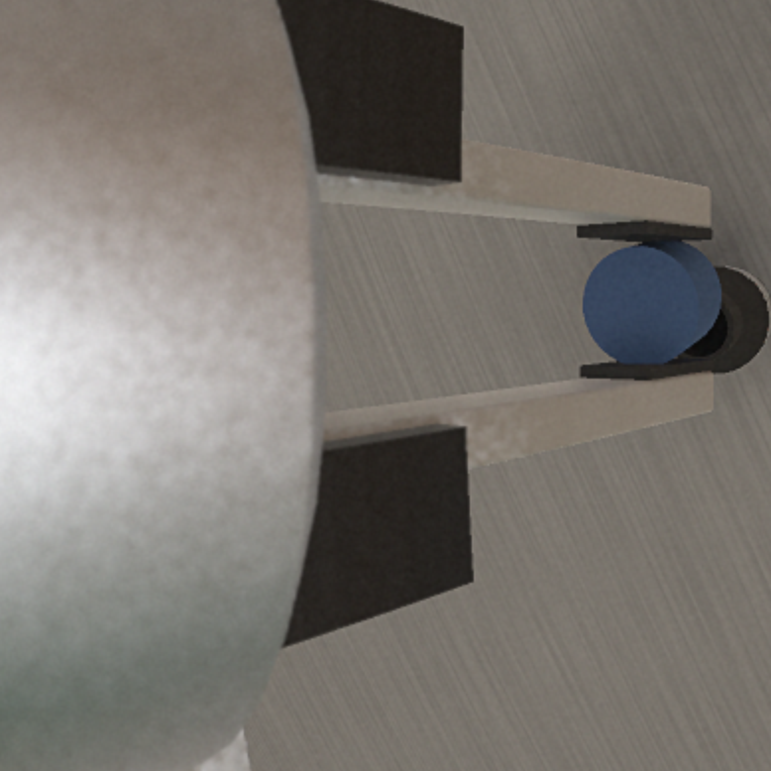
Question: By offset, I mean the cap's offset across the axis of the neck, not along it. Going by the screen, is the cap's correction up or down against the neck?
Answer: The correction is down on the screen.

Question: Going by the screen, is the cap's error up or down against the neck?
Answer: The error is up on the screen.

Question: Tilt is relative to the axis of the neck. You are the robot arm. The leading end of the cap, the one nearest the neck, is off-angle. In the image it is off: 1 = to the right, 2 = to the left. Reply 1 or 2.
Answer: 1

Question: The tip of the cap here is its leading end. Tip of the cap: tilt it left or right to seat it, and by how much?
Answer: Left by 6.6°

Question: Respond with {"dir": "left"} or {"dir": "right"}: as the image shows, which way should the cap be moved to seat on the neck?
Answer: {"dir": "right"}

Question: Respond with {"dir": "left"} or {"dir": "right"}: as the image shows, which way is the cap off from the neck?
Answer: {"dir": "left"}

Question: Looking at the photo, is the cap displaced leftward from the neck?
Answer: Yes

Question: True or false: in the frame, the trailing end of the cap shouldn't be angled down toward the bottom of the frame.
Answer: True
